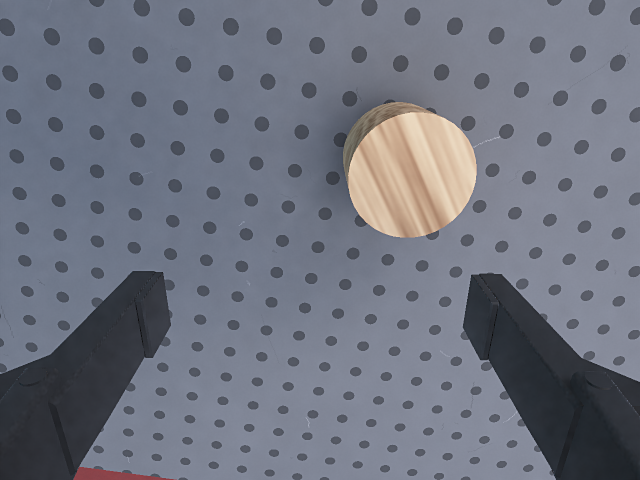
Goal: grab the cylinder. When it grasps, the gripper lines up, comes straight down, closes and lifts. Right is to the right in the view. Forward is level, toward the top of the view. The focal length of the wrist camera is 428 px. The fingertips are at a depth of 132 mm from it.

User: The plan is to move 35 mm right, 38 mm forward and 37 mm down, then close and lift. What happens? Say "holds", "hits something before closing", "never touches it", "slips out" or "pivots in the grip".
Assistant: holds
